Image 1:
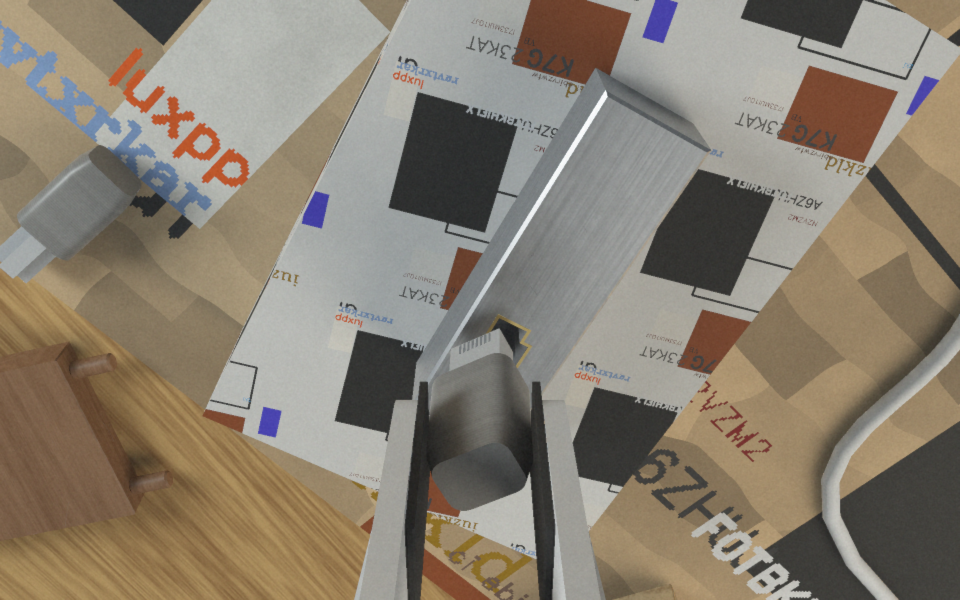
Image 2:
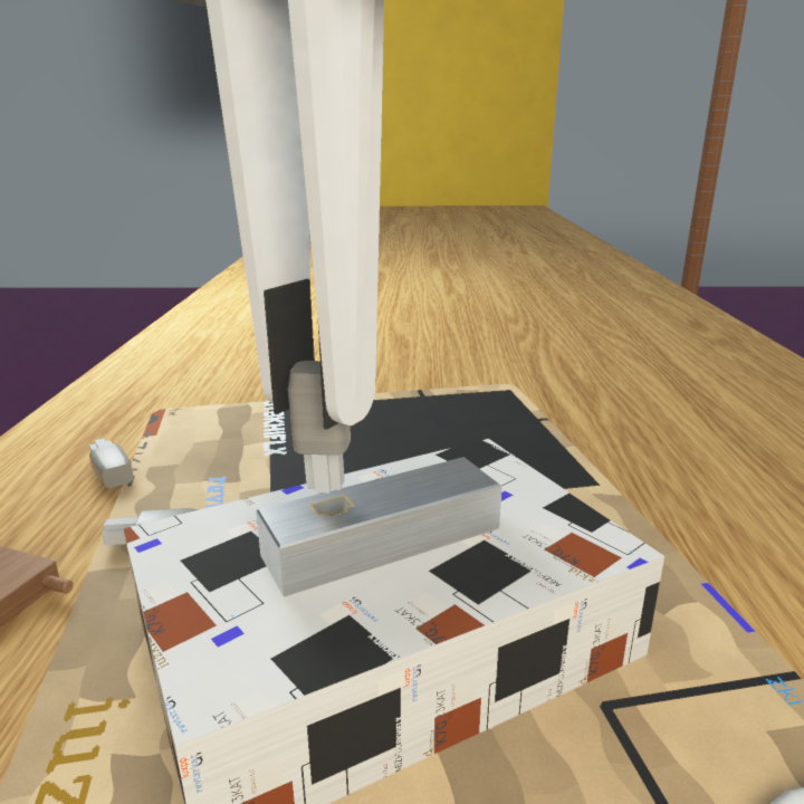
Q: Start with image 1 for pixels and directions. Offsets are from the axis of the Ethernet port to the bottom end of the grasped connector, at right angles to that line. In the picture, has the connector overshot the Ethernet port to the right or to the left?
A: It has overshot to the left.
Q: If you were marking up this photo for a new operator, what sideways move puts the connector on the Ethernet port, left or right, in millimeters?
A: Right, 3.9 mm
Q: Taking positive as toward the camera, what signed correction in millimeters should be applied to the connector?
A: -2.2 mm
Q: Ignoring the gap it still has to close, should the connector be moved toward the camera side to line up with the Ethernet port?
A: No
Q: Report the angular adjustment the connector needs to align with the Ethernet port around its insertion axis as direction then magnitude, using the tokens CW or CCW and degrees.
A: CCW 34
